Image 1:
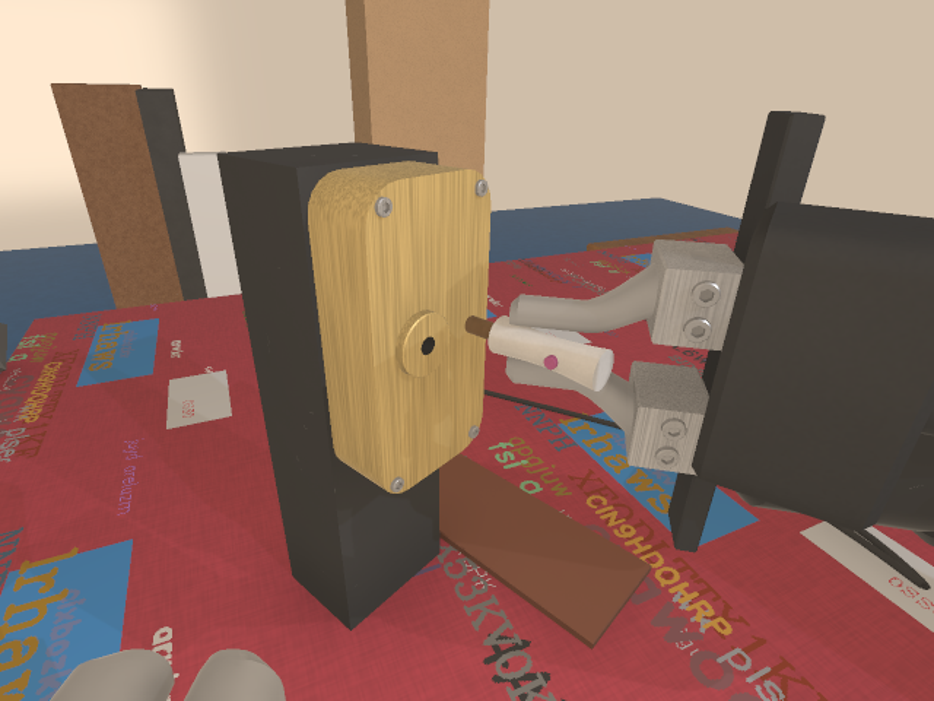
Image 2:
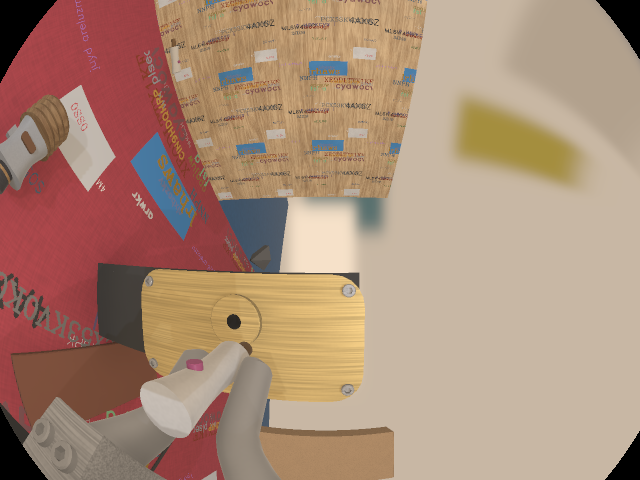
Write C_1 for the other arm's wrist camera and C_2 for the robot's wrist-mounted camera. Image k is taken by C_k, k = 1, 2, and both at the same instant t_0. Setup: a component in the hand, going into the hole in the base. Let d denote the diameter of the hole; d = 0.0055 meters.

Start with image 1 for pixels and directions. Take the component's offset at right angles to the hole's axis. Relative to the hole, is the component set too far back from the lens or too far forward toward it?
Too far back from the lens, 1 mm.
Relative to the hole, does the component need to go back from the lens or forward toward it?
Forward toward the lens, 1 mm.
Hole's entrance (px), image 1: x=428, y=345
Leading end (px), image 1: x=470, y=323
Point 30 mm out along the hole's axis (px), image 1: x=516, y=382
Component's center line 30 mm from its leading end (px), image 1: x=567, y=358
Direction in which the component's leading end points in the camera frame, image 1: [-0.77, -0.30, 0.57]
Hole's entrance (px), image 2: x=233, y=321
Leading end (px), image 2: x=245, y=348
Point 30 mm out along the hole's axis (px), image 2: x=184, y=340
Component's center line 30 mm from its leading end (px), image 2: x=193, y=389
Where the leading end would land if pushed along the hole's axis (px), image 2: x=254, y=341
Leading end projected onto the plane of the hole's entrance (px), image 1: x=443, y=314
